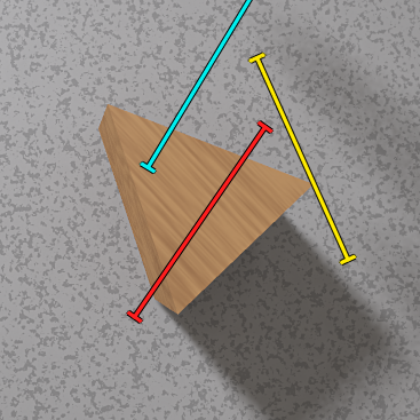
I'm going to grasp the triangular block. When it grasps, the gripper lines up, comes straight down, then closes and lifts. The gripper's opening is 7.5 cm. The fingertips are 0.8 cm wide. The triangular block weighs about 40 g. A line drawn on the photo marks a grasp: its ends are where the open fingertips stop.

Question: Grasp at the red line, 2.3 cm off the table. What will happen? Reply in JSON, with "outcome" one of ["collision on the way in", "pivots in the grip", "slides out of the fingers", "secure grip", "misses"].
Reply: {"outcome": "secure grip"}
